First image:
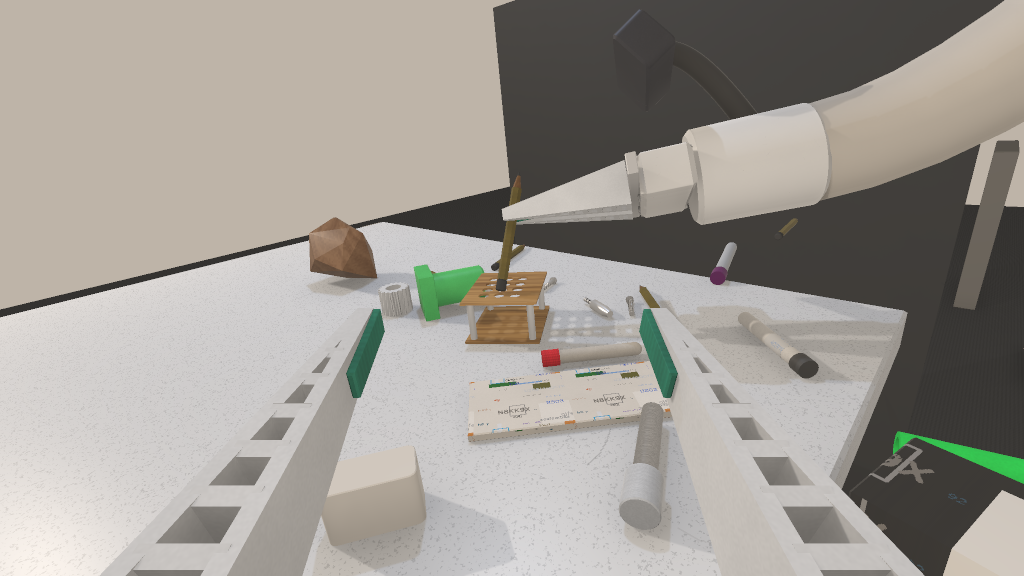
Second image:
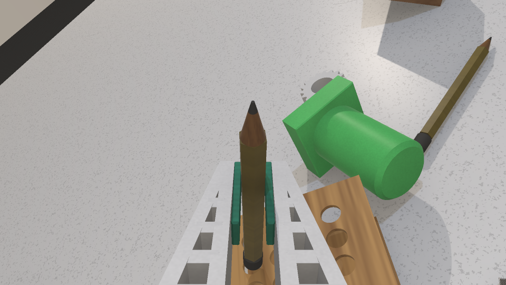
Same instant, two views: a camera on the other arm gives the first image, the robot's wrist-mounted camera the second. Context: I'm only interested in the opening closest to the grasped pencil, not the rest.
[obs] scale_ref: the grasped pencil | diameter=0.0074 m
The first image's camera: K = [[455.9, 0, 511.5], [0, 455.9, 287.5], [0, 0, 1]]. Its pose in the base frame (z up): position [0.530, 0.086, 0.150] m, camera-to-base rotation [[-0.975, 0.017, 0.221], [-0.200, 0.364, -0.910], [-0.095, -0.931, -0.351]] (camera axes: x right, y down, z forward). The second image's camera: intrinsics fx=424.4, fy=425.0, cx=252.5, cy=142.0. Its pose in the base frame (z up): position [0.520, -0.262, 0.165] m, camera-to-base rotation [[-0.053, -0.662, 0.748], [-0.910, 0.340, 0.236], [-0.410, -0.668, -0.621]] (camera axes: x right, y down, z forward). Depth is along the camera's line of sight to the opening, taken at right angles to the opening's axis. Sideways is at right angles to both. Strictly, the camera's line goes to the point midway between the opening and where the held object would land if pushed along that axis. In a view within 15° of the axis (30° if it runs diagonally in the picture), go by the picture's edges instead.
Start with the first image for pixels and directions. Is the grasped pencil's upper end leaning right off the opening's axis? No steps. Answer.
Yes

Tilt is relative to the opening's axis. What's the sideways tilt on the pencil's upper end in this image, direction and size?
Right, 15.5°

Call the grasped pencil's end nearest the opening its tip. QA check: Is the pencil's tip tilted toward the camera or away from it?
The tip is tilted 20.5° toward the camera.

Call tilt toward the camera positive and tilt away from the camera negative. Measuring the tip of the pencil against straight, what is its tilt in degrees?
+20.5°

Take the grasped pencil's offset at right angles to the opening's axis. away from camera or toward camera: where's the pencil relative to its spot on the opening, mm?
away from camera, 1.1 mm

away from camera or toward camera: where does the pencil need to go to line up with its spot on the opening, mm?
toward camera, 1.1 mm

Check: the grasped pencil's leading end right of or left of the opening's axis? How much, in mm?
1.2 mm right

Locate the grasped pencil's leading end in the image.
[500, 291]

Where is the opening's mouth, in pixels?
[499, 295]

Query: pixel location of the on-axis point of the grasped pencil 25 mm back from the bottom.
[505, 256]

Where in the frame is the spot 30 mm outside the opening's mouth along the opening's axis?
[494, 255]

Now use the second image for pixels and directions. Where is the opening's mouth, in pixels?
[252, 264]

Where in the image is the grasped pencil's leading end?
[252, 262]

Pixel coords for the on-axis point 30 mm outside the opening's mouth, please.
[216, 221]

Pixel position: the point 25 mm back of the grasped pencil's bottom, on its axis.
[252, 231]

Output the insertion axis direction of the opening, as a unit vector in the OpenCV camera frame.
[0.41, 0.67, 0.62]

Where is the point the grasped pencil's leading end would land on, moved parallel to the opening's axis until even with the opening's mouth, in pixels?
[255, 265]

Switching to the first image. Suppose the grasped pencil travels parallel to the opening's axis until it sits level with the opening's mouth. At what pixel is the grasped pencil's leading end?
[500, 294]
